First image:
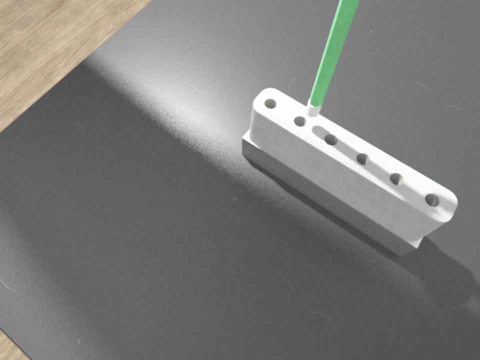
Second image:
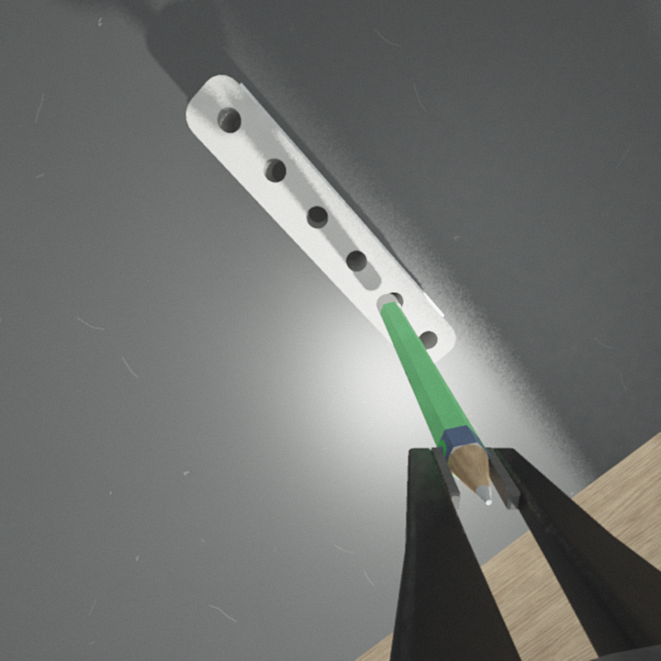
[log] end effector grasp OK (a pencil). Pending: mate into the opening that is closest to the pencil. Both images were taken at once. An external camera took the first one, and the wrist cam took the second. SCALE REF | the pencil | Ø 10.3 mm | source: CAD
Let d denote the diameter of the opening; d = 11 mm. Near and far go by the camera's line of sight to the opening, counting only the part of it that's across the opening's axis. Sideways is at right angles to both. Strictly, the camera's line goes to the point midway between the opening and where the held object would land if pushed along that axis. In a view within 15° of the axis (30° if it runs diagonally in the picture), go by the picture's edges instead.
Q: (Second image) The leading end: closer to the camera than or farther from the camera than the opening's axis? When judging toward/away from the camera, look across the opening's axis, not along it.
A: closer

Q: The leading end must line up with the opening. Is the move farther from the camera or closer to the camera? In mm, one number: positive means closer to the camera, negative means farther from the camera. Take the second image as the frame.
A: -5.6

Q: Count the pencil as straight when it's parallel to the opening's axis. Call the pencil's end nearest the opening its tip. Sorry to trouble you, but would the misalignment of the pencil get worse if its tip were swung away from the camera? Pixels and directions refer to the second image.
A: No

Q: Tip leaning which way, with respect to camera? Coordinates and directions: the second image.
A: Toward the camera.
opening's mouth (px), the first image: [300, 121]
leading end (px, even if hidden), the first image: [311, 113]
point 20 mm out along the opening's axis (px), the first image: [305, 105]
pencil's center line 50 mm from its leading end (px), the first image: [327, 64]
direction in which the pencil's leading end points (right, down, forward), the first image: [-0.03, 0.47, 0.88]
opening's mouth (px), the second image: [393, 301]
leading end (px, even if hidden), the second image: [386, 303]
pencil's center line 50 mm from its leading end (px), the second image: [406, 341]
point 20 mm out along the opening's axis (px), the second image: [399, 313]
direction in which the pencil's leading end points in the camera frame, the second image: [-0.03, -0.35, 0.94]
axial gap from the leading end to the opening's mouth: 13.9 mm
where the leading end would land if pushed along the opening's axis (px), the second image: [382, 296]
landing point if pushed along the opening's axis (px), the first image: [307, 123]

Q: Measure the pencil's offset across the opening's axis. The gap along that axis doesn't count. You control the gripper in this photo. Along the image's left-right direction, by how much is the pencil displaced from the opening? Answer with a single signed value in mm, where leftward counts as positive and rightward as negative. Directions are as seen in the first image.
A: -6.5 mm

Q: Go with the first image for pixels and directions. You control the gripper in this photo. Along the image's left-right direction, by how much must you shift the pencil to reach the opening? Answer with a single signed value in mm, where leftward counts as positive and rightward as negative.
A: +6.5 mm

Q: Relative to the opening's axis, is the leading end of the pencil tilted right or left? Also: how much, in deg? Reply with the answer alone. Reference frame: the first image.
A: right, 1°
